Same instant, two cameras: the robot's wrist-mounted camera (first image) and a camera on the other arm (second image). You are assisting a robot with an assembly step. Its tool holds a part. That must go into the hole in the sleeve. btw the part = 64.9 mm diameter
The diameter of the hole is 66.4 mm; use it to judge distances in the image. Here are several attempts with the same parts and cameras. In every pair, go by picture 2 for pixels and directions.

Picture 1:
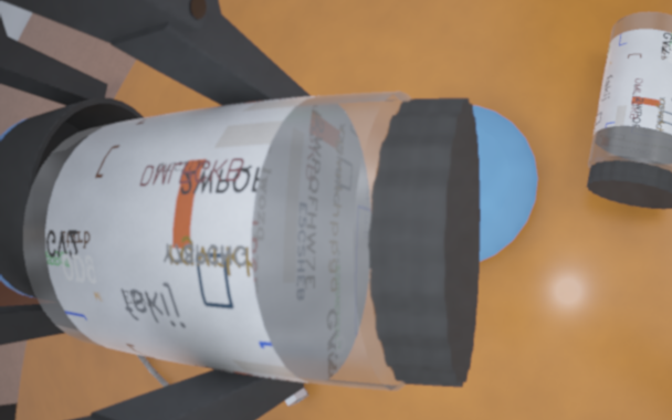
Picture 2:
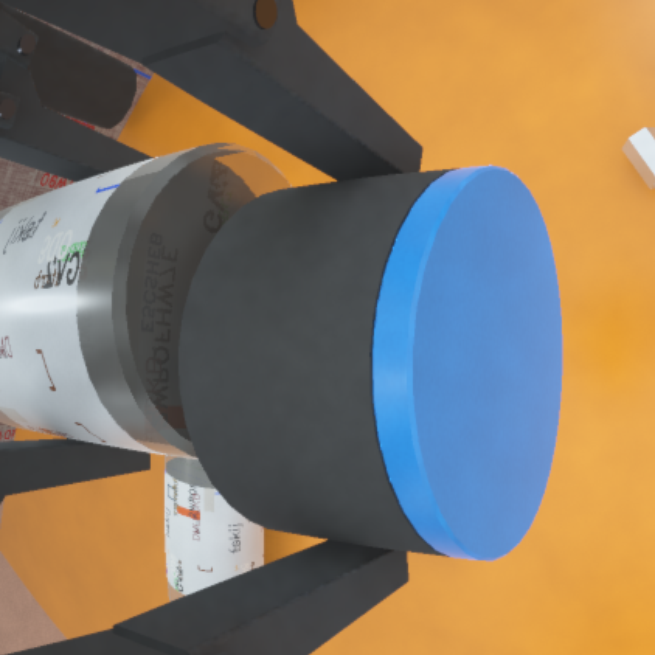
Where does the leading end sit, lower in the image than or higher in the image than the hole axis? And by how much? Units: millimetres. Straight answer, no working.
Higher, 12 mm
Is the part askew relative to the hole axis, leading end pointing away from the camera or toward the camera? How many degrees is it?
0°
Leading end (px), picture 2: (238, 301)
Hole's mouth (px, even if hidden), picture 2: (300, 360)

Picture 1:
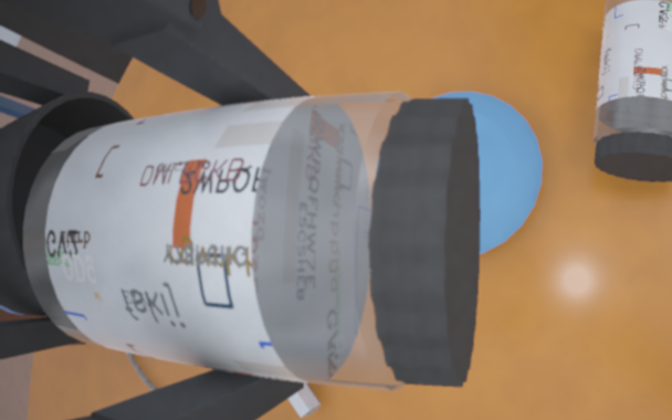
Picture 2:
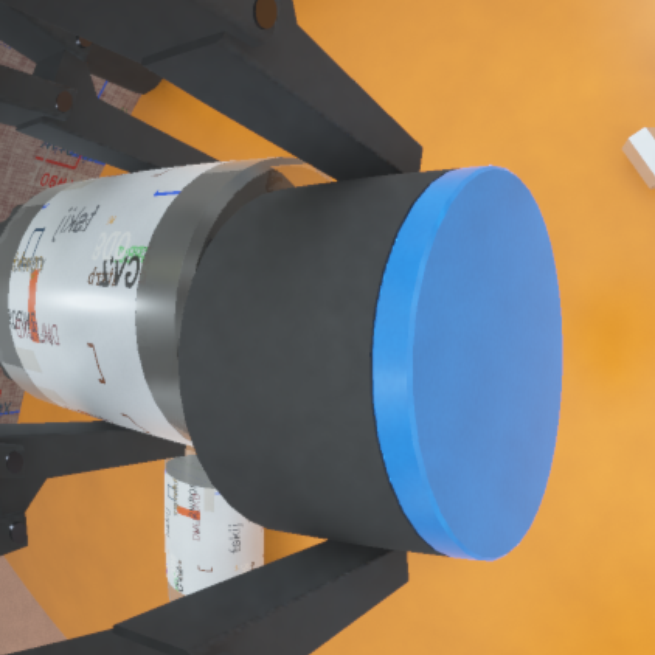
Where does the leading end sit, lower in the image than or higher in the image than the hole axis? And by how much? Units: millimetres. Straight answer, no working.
Higher, 10 mm
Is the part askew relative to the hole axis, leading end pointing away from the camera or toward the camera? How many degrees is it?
0°
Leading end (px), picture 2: (292, 311)
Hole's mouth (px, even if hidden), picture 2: (300, 360)

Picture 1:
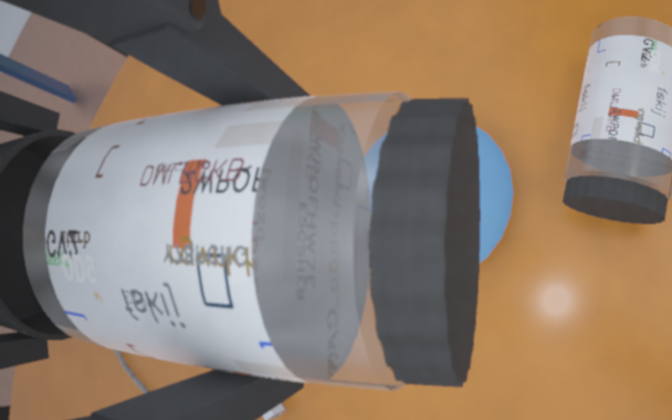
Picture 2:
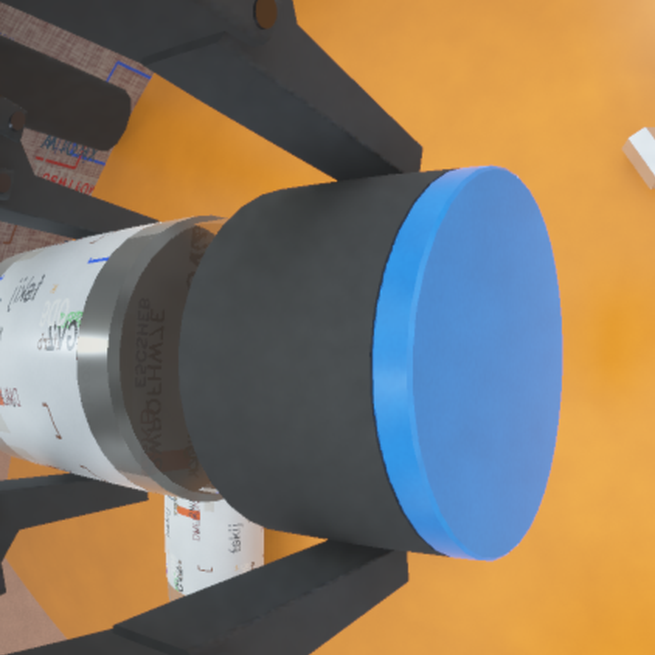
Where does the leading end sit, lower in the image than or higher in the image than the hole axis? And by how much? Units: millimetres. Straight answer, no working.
0 mm
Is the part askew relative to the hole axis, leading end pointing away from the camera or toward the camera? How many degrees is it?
0°
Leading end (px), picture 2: (220, 359)
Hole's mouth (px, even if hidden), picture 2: (300, 360)

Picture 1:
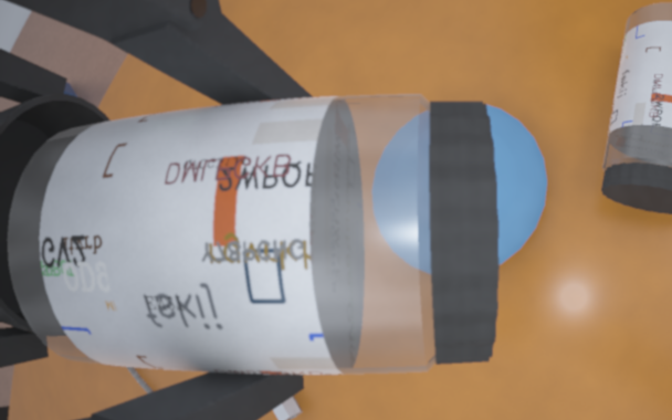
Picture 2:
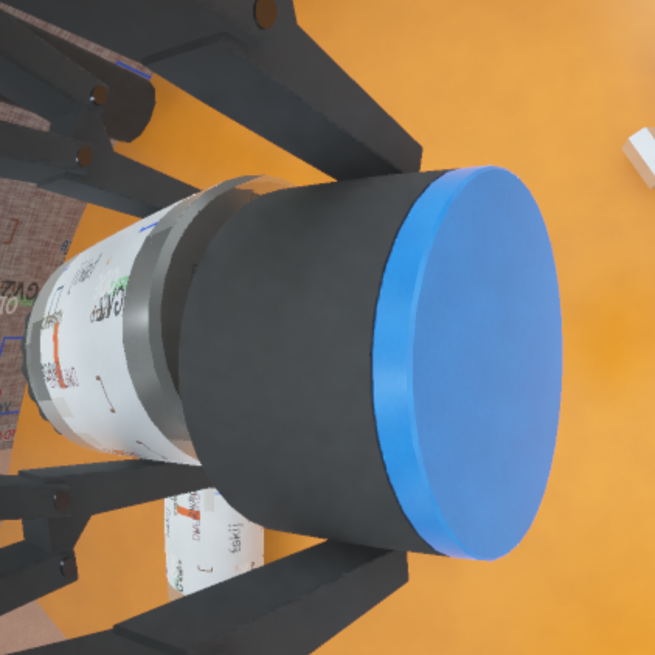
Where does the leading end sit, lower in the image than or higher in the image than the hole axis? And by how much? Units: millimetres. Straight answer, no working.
Higher, 8 mm
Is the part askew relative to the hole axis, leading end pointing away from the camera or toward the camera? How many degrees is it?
Toward, 11°
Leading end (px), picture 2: (276, 320)
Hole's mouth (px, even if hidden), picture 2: (300, 360)
